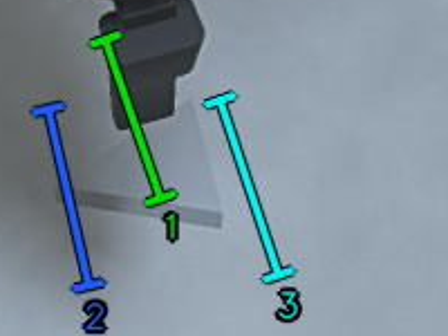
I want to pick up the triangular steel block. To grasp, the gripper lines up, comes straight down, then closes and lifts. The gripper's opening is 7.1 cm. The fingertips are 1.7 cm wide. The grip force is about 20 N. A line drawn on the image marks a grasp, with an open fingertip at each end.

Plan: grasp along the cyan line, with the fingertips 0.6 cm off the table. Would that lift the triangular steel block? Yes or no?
No
